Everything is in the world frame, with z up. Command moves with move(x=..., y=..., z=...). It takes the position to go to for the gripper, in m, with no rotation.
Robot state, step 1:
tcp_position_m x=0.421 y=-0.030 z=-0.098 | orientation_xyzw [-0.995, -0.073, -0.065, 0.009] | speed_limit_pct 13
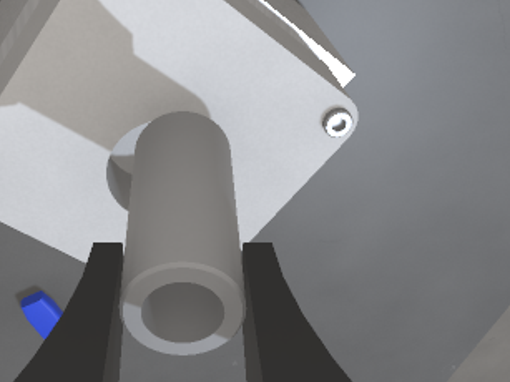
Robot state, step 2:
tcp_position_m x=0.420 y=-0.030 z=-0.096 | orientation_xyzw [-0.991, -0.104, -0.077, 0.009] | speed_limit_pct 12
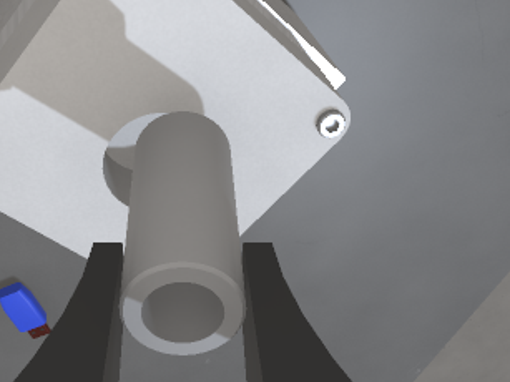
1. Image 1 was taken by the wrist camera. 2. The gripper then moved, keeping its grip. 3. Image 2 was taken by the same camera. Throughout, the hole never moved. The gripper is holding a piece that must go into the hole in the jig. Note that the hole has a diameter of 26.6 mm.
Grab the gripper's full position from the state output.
x=0.420 y=-0.030 z=-0.096

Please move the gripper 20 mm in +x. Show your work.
Now at x=0.420 y=-0.030 z=-0.096
Move by x=0.020 y=0.000 z=0.000
x: 0.420 + 0.020 = 0.440
y: -0.030 + 0.000 = -0.030
z: -0.096 + 0.000 = -0.096
So: move(x=0.440, y=-0.030, z=-0.096)
